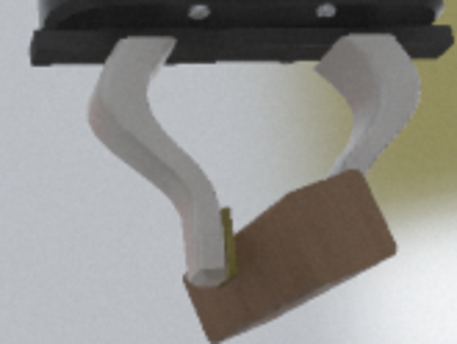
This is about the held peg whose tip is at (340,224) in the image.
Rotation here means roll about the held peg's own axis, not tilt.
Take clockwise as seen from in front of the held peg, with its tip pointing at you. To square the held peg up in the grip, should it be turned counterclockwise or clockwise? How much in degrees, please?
18 degrees clockwise
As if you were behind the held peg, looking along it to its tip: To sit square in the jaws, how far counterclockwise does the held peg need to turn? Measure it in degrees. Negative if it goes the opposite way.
18
